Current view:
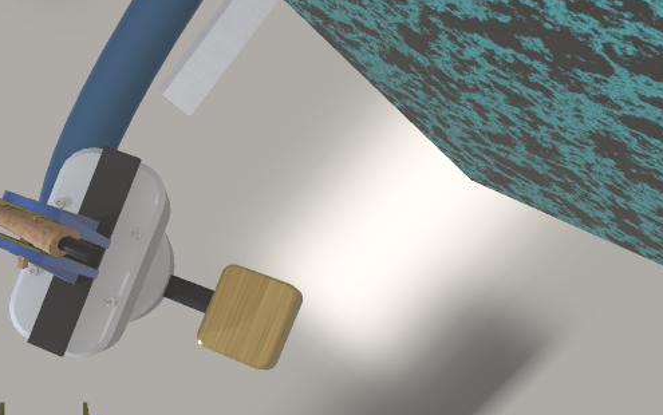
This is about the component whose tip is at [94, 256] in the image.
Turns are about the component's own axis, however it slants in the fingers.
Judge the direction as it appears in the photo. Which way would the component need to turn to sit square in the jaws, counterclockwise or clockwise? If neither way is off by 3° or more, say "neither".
Clockwise
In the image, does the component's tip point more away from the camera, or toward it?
Toward
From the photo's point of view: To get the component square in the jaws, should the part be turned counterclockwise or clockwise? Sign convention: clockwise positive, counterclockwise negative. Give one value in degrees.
28
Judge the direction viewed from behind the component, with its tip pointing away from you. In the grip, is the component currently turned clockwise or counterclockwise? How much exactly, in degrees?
Clockwise, 28°
